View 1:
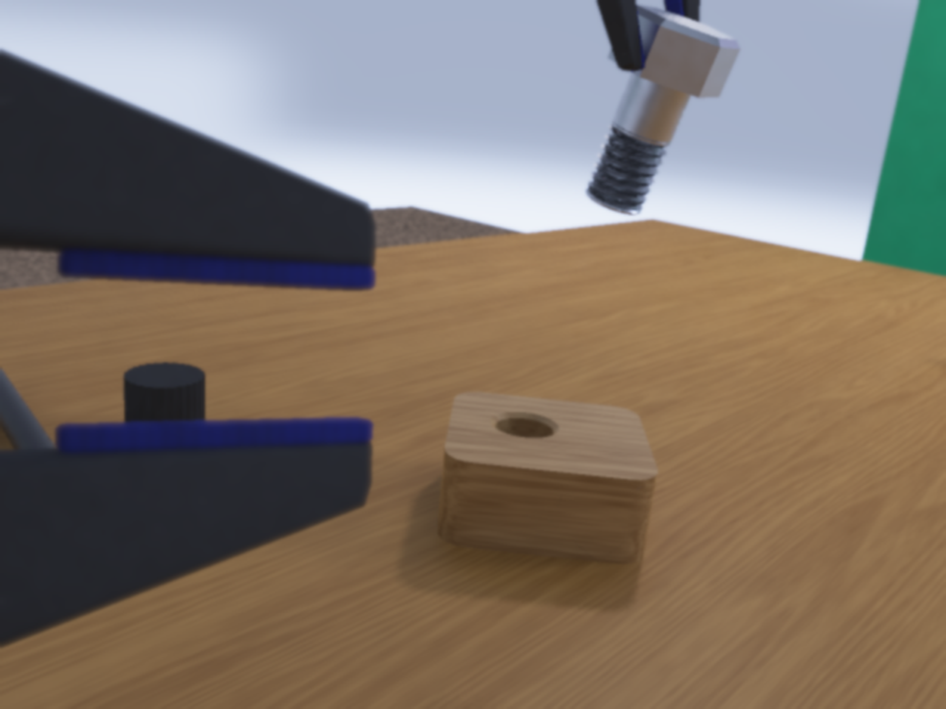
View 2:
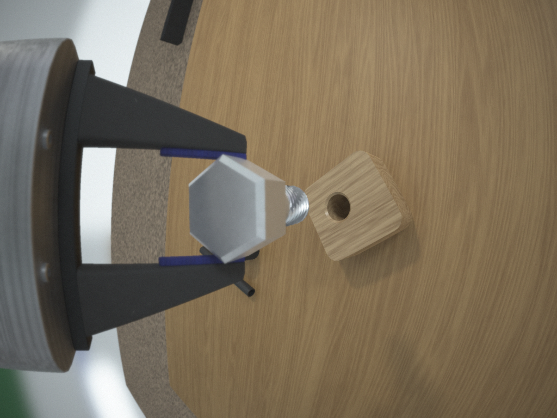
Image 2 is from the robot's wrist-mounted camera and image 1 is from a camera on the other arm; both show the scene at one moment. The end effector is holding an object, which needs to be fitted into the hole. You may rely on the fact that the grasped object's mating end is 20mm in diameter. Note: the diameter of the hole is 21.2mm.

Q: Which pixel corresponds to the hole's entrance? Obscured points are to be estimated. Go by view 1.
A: [524, 424]

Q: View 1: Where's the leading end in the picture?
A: [612, 202]

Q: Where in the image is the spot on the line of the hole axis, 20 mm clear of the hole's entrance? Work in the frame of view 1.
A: [531, 371]

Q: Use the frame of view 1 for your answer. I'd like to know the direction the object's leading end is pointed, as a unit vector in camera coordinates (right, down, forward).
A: [-0.30, 0.84, 0.45]

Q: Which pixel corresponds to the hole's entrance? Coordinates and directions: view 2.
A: [337, 207]

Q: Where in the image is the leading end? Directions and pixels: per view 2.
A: [291, 205]

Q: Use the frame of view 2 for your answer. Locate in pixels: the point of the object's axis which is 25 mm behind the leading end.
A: [268, 206]

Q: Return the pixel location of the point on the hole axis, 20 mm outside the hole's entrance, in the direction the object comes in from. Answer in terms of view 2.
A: [323, 207]

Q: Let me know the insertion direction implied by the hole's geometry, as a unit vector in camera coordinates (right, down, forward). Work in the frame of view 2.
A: [0.68, 0.01, 0.73]

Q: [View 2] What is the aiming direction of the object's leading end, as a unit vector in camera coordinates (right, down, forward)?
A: [0.45, -0.03, 0.89]

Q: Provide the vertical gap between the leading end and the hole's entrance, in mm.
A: 83.0 mm

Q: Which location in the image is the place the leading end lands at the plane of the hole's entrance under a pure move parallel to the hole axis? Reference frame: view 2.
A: [361, 206]

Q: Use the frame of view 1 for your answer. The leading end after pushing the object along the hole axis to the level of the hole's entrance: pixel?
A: [579, 440]

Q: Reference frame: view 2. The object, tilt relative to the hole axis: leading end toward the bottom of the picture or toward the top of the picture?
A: Up

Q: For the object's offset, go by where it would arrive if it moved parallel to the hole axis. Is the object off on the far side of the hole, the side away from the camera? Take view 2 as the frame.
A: No

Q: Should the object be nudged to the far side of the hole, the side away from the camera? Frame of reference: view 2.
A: Yes

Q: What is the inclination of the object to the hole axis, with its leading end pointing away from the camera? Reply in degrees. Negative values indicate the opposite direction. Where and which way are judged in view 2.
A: 16

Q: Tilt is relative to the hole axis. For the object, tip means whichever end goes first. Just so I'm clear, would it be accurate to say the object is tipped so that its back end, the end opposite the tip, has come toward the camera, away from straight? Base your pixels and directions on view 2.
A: Yes
